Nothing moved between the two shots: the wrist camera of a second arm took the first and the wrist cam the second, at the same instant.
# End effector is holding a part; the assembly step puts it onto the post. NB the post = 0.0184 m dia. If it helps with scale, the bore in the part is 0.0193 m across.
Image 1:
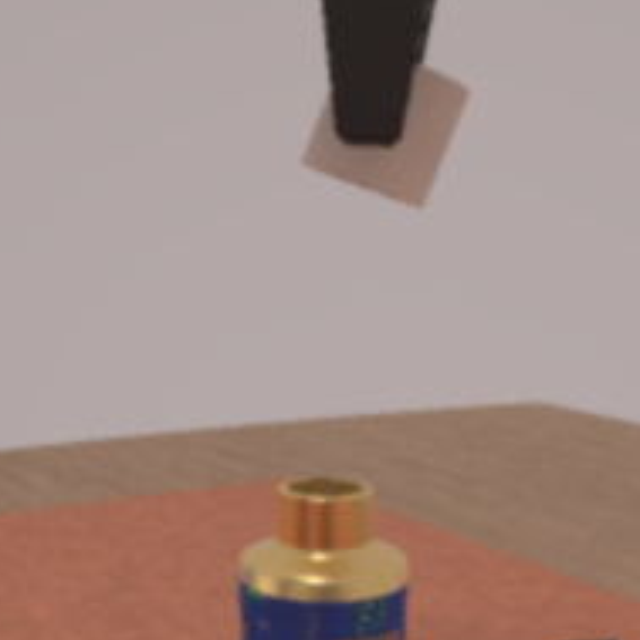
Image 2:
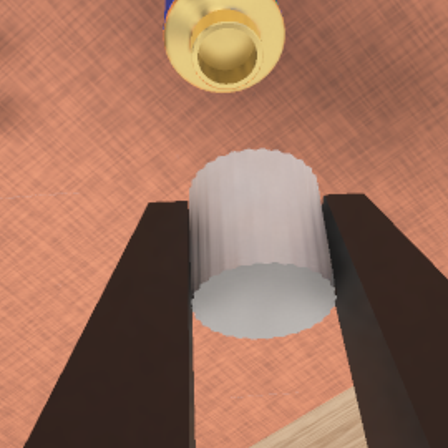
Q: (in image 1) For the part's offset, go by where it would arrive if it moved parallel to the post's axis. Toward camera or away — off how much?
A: 1 mm away from the camera.
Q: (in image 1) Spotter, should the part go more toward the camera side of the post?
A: Yes
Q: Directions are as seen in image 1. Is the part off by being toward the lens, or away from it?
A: Away from the lens, 1 mm.
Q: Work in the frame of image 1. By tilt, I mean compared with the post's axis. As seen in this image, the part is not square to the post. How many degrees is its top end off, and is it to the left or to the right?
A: 19 degrees, to the right
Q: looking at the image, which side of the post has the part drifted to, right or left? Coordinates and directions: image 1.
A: right
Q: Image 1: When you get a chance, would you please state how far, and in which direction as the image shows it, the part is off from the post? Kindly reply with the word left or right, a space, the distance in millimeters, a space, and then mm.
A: right 5 mm
